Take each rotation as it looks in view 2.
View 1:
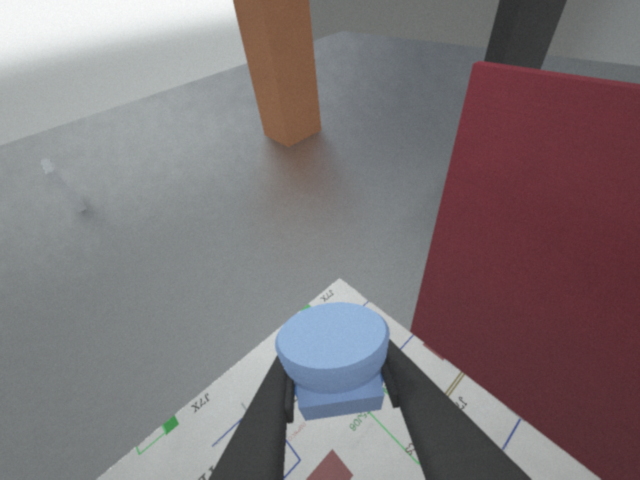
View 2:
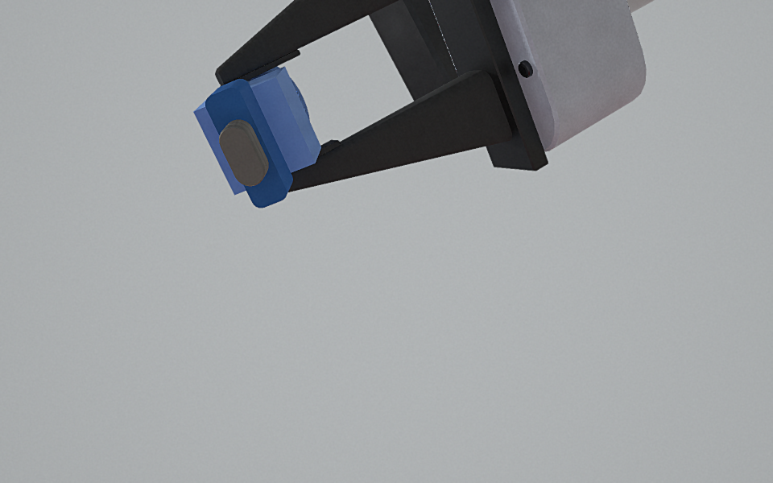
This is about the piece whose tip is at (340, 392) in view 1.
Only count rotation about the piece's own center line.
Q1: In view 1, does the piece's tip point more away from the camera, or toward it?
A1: away
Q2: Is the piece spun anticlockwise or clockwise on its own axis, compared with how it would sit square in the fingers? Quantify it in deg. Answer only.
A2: 0°
